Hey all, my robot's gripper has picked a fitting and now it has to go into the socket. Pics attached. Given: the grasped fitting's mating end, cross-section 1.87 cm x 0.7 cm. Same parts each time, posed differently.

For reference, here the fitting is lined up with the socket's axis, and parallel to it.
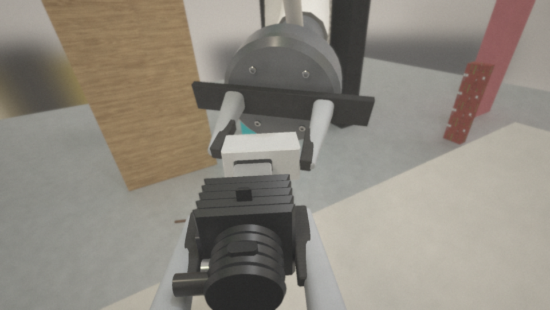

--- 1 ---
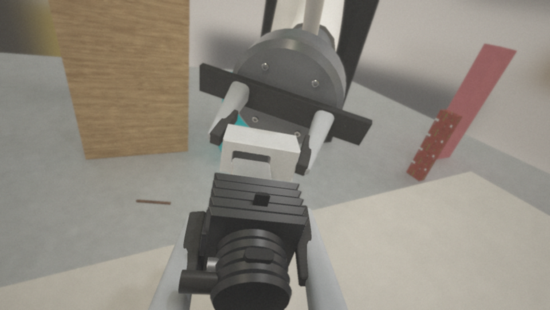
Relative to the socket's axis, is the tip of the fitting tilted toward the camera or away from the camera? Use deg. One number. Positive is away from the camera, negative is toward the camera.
-4
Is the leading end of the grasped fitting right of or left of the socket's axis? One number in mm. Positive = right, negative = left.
0
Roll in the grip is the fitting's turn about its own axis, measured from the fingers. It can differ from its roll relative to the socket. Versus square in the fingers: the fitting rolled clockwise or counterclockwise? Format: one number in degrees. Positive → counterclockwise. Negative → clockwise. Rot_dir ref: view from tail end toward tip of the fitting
-15
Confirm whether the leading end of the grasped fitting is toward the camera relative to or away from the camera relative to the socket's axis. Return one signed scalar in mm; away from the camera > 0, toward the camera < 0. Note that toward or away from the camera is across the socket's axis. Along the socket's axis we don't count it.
0

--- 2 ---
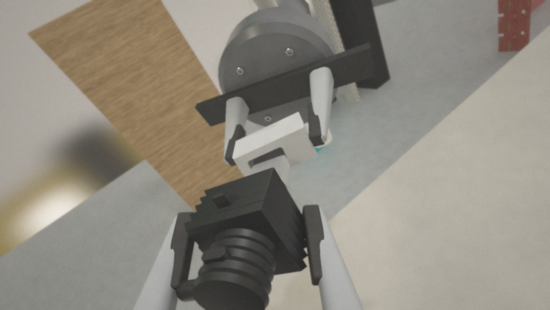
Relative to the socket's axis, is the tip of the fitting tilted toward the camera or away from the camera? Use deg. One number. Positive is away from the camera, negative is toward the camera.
-4
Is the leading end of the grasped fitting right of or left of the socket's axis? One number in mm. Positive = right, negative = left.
2
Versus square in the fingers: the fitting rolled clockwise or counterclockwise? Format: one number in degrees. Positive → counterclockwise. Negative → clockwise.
26
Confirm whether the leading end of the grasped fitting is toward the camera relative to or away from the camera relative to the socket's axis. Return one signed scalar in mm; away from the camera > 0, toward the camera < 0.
0
